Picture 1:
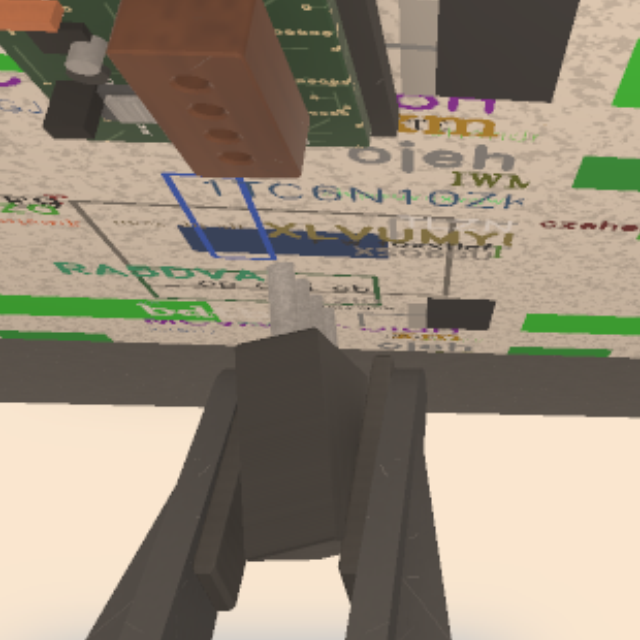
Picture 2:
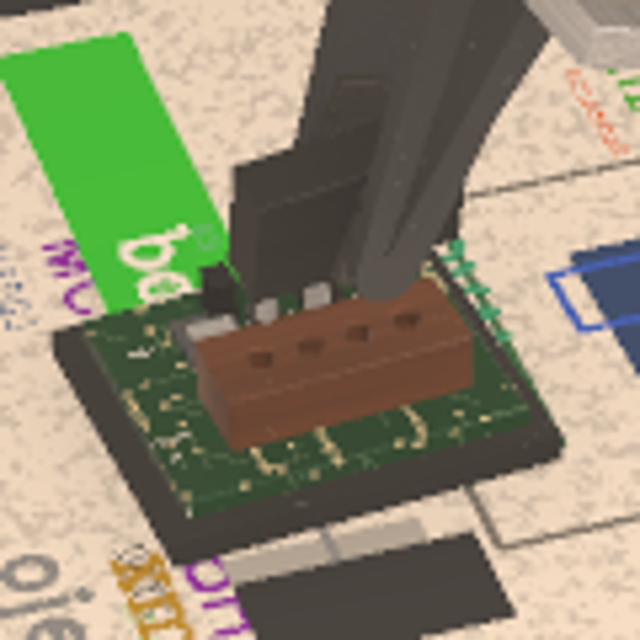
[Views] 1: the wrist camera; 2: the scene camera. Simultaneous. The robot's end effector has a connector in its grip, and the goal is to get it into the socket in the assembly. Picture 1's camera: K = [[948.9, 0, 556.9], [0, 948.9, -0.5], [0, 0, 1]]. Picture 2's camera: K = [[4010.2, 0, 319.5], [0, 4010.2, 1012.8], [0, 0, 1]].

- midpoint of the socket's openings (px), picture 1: (215, 124)
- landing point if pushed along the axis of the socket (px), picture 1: (324, 140)
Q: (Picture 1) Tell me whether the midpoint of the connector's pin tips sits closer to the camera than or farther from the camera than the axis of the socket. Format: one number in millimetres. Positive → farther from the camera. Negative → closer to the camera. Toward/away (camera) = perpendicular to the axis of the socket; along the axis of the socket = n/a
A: 0.7
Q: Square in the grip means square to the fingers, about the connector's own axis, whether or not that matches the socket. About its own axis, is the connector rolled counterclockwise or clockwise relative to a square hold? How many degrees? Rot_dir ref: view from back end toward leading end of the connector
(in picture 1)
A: 0°
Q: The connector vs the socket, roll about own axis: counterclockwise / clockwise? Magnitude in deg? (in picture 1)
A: counterclockwise, 3°
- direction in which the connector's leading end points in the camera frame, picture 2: [-0.06, 0.49, 0.87]
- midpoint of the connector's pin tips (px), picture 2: (339, 290)
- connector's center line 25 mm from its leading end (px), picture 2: (350, 176)
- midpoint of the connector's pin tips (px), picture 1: (303, 290)
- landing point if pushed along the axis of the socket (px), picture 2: (340, 399)
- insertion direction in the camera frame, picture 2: [0.01, 0.66, 0.75]
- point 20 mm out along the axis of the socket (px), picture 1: (184, 271)
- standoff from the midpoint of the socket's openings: 20.9 mm
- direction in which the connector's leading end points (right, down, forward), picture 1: [-0.22, -0.84, 0.49]
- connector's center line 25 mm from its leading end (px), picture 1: (321, 503)
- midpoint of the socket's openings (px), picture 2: (333, 337)
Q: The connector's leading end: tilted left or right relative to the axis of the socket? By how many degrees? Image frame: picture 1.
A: left, 13°
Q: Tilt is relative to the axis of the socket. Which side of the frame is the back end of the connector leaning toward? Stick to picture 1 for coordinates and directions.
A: Right
